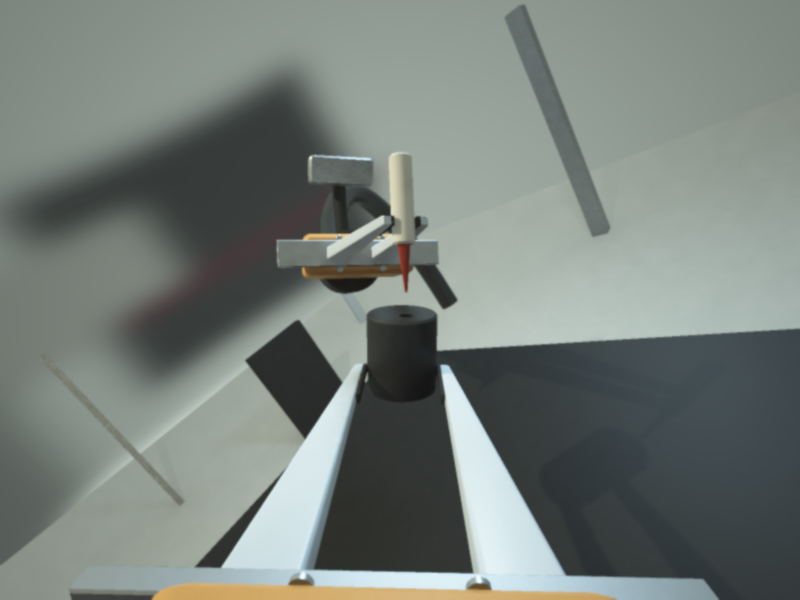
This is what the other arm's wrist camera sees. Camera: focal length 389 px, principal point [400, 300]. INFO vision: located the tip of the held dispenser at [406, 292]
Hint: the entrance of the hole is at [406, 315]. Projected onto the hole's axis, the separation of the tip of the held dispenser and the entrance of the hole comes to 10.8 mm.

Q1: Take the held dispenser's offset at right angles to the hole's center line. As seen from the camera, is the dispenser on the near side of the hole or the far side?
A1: far
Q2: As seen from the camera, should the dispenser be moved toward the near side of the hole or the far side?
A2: near
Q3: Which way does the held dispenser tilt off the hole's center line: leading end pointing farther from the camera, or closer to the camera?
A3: closer
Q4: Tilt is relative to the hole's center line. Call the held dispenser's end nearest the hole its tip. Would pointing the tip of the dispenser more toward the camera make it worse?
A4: Yes
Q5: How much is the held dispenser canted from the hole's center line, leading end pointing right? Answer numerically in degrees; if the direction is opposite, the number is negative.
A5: 3
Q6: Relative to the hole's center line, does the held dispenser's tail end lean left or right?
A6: left
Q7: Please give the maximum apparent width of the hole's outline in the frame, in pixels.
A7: 14
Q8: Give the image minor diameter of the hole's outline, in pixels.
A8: 4
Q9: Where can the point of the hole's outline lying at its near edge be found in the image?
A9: [406, 317]
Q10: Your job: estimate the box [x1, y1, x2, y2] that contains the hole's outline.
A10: [399, 313, 413, 317]
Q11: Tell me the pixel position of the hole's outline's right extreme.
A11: [413, 315]
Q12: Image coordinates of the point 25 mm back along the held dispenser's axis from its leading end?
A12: [403, 241]
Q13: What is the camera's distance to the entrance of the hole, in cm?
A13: 19.0 cm
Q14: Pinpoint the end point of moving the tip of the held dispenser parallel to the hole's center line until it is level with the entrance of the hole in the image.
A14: [406, 313]
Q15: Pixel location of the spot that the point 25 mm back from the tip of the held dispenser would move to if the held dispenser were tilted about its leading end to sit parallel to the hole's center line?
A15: [406, 241]
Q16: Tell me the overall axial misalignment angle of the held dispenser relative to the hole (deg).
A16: 13
